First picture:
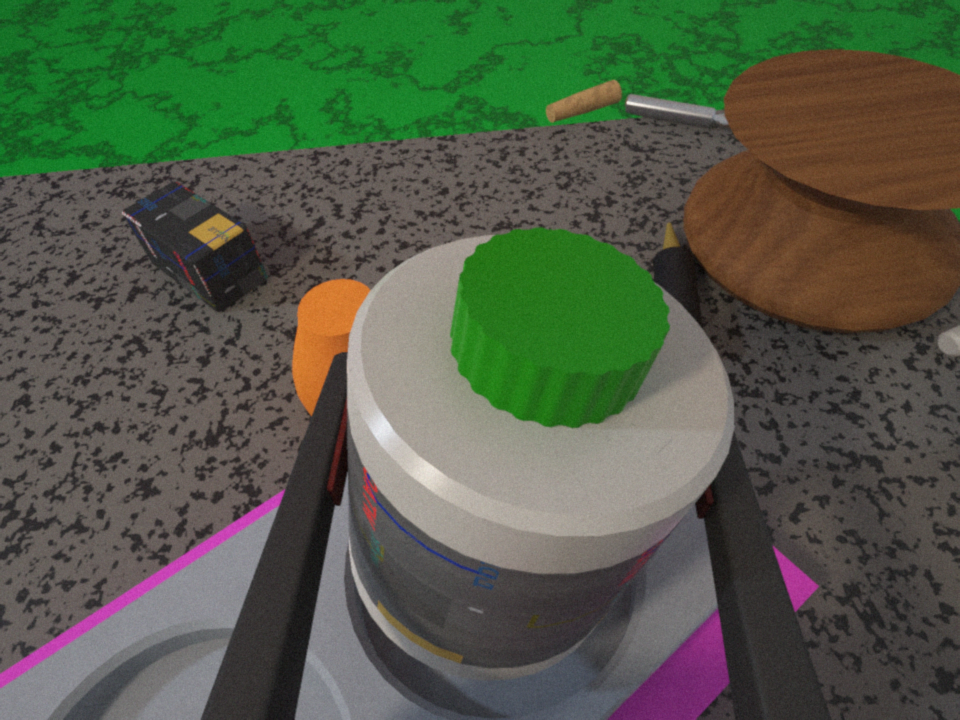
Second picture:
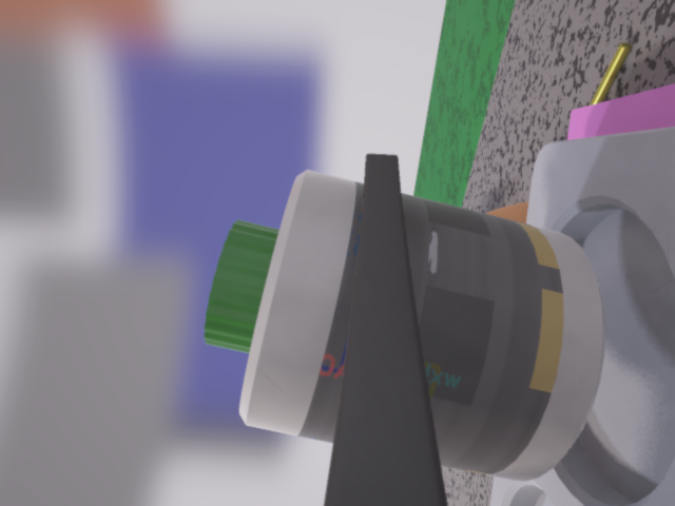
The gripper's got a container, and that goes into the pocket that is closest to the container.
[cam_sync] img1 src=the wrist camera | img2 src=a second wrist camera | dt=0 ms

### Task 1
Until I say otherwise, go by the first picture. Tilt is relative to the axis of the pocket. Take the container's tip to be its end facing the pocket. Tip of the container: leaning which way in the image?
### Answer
Left

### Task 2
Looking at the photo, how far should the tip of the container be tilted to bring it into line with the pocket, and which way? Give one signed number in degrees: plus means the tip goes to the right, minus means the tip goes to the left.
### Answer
11°

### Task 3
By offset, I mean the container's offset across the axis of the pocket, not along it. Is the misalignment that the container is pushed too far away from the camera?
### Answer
No

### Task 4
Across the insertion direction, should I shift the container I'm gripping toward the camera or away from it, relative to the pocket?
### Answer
I should shift it away from the camera.

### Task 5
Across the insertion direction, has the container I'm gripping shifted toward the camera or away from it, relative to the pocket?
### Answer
It has shifted toward the camera.

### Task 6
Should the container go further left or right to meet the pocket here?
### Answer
right

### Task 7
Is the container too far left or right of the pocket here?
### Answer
left

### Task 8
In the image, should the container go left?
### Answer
No

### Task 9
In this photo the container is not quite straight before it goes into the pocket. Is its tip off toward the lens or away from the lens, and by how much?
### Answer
Toward the lens, 3°

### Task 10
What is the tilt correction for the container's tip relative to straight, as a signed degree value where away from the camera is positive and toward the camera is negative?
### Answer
+3°
